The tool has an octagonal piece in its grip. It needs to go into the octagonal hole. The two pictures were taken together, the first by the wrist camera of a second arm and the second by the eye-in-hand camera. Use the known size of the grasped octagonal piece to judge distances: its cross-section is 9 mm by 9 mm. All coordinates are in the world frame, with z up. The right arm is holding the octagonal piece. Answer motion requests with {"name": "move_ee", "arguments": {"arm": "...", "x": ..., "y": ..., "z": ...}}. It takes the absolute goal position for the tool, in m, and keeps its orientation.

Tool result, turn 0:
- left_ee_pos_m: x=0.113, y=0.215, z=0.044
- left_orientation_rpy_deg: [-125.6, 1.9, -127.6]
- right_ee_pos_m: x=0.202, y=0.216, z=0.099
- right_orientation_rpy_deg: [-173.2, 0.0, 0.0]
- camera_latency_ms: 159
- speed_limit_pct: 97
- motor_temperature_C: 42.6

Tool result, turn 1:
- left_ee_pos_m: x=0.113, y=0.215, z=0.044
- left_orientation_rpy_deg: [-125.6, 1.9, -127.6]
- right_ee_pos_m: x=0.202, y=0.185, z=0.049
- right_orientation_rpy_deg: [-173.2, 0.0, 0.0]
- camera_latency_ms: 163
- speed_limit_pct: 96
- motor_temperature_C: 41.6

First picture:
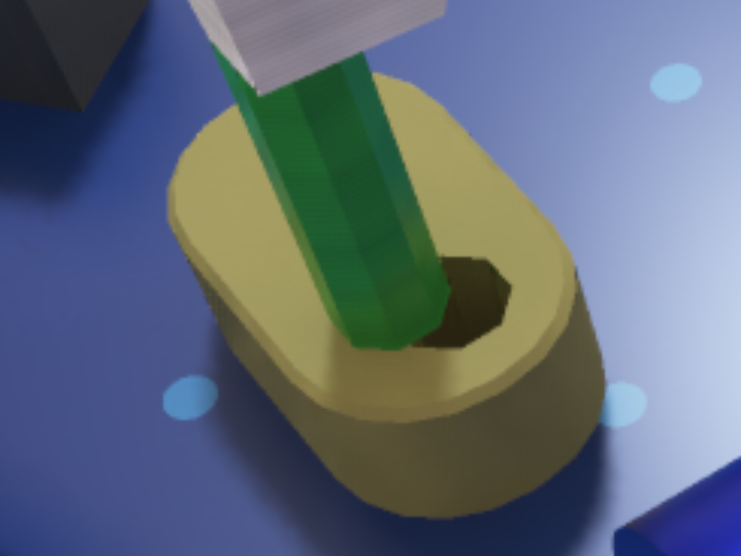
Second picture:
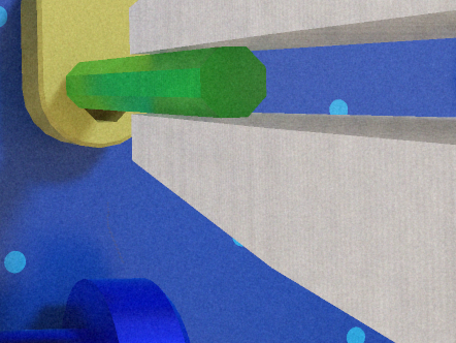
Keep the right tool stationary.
{"name": "move_ee", "arguments": {"arm": "right", "x": 0.202, "y": 0.185, "z": 0.049}}
